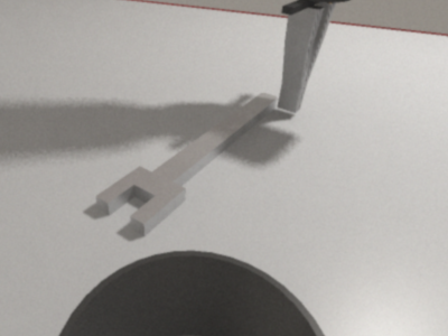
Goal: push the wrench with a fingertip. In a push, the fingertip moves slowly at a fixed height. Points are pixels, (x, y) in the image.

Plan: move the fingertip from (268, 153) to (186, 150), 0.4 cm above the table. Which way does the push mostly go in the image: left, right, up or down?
left

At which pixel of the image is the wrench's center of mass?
(206, 148)

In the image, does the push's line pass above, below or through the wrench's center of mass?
Through it

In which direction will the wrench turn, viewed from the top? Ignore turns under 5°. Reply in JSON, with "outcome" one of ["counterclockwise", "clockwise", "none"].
{"outcome": "none"}
